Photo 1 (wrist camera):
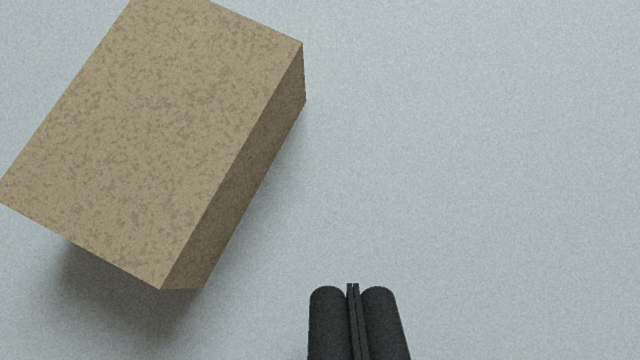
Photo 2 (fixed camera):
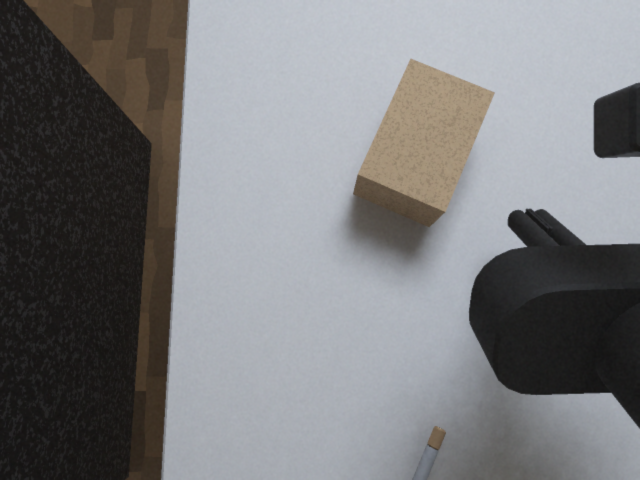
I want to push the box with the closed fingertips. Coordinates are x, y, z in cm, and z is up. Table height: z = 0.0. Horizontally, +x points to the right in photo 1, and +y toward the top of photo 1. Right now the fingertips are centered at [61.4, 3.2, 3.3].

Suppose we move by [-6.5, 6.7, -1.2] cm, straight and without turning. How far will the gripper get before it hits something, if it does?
About 4.1 cm

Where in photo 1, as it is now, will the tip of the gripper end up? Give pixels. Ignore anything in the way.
[170, 112]

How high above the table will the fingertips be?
2.1 cm

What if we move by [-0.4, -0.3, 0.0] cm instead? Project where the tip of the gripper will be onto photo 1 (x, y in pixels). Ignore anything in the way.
[339, 309]
